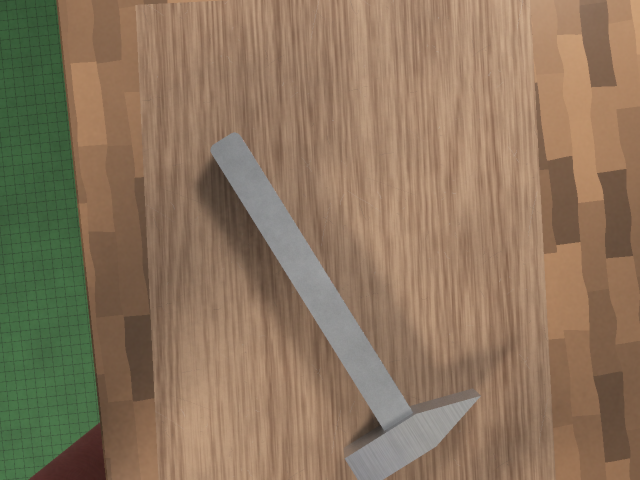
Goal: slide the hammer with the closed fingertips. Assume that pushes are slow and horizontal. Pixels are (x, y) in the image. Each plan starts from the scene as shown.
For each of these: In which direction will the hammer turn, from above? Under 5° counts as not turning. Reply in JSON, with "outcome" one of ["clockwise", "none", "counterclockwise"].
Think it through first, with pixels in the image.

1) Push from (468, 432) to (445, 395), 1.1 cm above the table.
Center of mass: (391, 417)
Looking along the push, its line passes 4.1 cm right of the center of mass.
Pushing on the right turns it counterclockwise.
Answer: {"outcome": "counterclockwise"}

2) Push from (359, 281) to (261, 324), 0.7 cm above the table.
Center of mass: (391, 417)
Looking along the push, its line passes 9.7 cm right of the center of mass.
Pushing on the right turns it counterclockwise.
Answer: {"outcome": "counterclockwise"}

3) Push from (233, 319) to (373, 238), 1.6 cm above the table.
Center of mass: (391, 417)
Looking along the push, its line passes 11.6 cm left of the center of mass.
Pushing on the left turns it clockwise.
Answer: {"outcome": "clockwise"}

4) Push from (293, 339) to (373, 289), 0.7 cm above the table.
Center of mass: (391, 417)
Looking along the push, its line passes 8.3 cm left of the center of mass.
Pushing on the left turns it clockwise.
Answer: {"outcome": "clockwise"}

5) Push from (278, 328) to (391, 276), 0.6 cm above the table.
Center of mass: (391, 417)
Looking along the push, its line passes 9.0 cm left of the center of mass.
Pushing on the left turns it clockwise.
Answer: {"outcome": "clockwise"}
